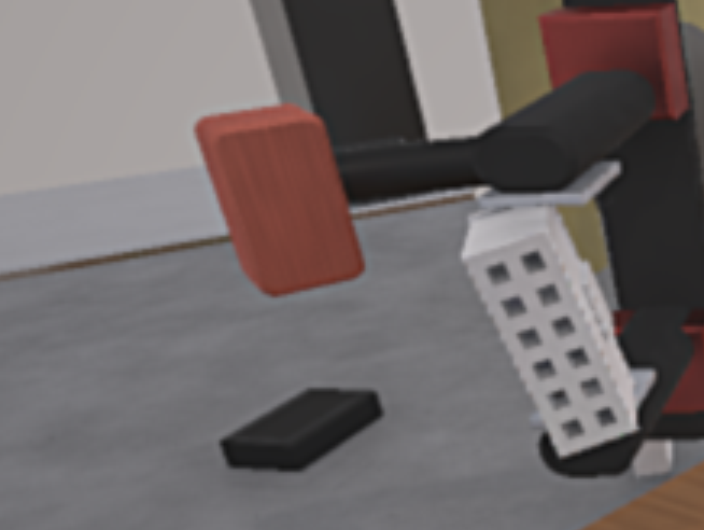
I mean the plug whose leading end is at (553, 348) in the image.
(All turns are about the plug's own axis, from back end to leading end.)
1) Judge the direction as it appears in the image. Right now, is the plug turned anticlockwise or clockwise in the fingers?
Anticlockwise
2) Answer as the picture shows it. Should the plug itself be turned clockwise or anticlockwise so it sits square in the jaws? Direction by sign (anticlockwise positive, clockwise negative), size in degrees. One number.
-12.5
